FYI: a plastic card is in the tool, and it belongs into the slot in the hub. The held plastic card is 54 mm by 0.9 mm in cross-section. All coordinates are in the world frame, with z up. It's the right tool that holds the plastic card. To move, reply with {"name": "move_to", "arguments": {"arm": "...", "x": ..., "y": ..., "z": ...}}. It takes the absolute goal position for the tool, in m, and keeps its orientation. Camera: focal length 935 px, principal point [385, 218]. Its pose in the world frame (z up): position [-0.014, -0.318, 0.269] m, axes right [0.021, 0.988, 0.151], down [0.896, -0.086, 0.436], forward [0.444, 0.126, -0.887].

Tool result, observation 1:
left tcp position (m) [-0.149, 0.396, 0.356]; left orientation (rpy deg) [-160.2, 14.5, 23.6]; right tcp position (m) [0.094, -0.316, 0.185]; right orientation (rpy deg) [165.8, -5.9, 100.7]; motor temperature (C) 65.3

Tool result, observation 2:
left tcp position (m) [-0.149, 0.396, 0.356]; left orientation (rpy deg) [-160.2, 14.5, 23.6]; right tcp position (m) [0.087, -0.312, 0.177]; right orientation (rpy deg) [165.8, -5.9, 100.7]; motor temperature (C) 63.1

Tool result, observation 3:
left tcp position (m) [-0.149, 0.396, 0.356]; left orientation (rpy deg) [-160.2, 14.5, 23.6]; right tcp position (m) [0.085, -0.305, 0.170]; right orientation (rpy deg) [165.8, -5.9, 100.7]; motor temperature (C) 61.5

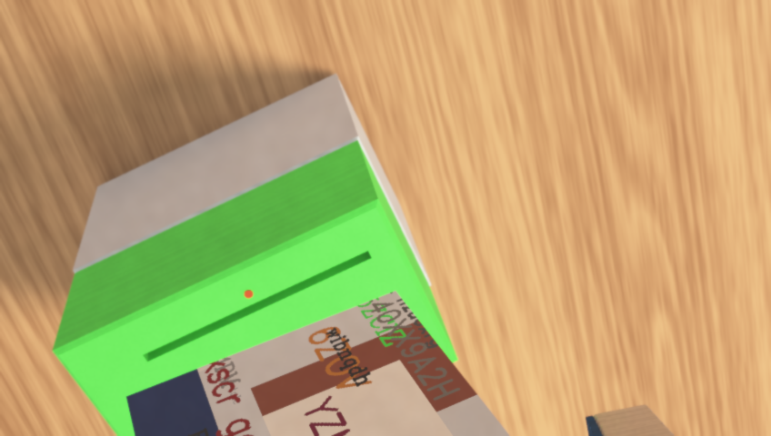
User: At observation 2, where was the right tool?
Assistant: [0.087, -0.312, 0.177]
